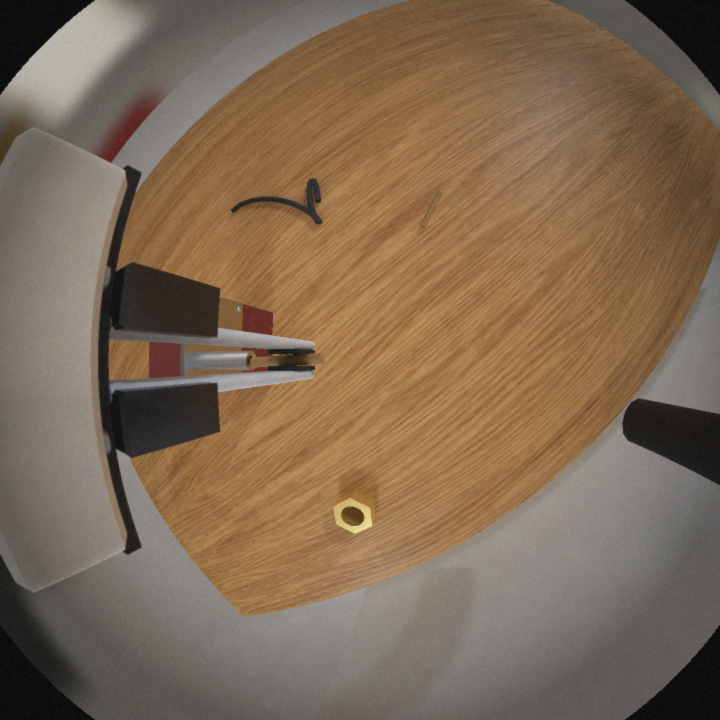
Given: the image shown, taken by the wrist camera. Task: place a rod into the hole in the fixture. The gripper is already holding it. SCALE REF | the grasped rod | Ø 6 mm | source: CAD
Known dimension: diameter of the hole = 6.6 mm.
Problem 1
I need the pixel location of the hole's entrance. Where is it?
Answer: (251, 360)
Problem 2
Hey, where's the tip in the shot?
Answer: (252, 362)
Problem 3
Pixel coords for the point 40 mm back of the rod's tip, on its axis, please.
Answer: (311, 358)
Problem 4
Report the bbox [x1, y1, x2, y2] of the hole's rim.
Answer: [248, 355, 254, 366]
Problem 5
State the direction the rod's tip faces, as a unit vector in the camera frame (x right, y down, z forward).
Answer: [-0.97, 0.05, 0.24]
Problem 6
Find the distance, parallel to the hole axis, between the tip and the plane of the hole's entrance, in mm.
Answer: 2.8 mm
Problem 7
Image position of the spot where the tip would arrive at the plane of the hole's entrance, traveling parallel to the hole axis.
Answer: (249, 362)
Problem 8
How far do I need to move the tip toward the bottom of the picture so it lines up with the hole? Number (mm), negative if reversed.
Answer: -1.1
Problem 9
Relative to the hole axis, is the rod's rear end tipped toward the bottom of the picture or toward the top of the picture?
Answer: Up
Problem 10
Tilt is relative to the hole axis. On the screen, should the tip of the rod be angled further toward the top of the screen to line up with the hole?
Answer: Yes
